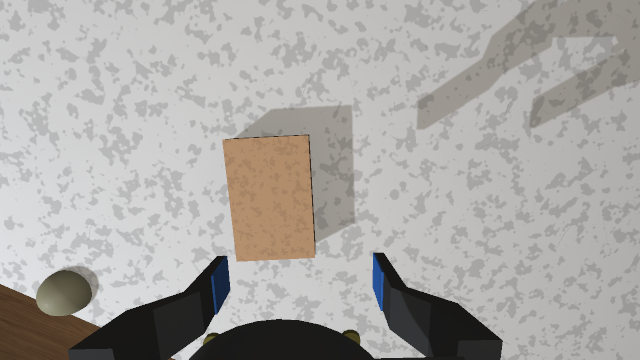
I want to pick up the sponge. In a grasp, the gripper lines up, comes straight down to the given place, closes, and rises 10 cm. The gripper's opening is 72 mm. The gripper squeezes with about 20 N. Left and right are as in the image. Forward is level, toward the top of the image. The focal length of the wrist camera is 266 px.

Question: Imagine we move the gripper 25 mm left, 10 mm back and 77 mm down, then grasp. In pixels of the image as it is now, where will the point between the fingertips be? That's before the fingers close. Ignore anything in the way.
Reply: (275, 232)

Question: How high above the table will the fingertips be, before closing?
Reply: 17 mm

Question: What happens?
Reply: It's held firmly, and lifts cleanly.

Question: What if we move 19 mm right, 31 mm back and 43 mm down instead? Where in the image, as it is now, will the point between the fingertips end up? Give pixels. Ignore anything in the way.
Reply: (333, 280)

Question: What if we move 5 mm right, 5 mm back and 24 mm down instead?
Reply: (311, 257)

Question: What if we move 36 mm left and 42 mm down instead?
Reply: (249, 237)

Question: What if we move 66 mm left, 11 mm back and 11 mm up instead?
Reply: (158, 306)
